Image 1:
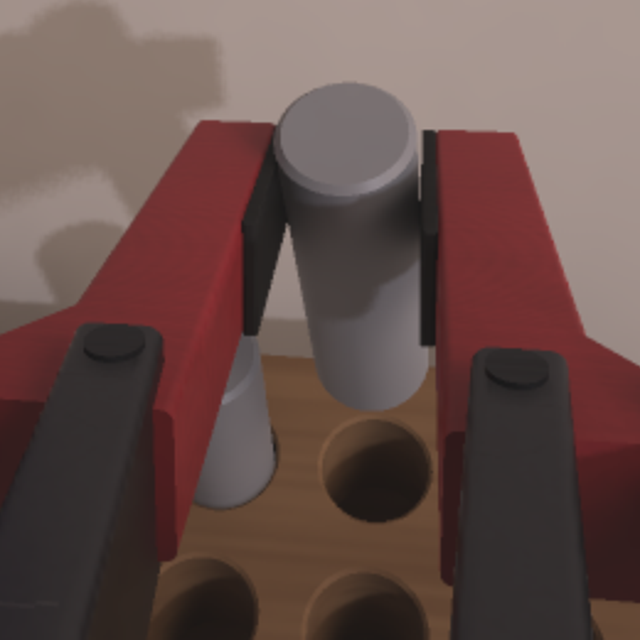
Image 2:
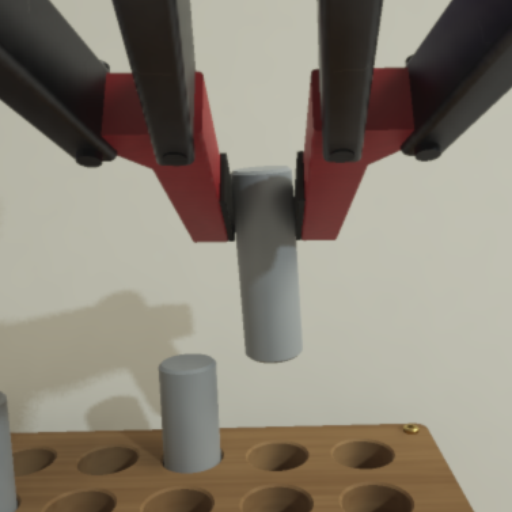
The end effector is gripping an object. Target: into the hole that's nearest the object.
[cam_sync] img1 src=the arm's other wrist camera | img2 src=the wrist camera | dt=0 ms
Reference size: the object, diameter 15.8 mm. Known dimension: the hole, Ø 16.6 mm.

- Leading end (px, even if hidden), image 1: (371, 359)
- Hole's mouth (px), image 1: (374, 467)
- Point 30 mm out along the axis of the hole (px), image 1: (371, 357)
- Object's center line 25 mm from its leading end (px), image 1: (359, 259)
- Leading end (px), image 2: (274, 352)
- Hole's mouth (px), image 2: (277, 454)
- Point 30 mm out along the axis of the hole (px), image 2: (273, 351)
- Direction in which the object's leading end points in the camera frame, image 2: [0.07, 0.98, 0.21]
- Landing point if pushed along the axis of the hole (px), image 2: (277, 455)
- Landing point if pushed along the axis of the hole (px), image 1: (375, 467)

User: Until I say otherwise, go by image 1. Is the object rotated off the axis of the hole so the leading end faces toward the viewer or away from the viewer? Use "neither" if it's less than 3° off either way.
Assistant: Away
